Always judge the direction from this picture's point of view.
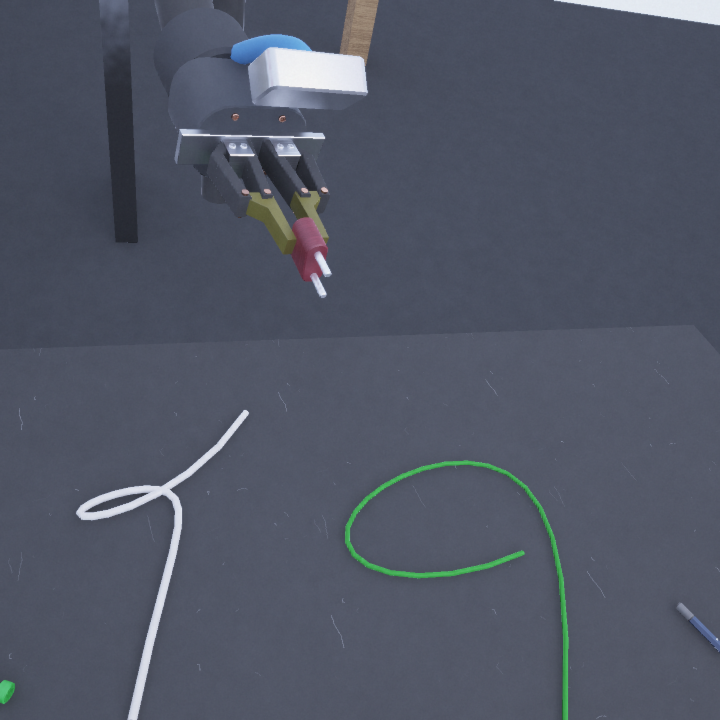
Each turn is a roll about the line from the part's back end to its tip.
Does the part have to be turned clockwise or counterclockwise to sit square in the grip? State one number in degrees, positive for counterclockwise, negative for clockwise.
-10
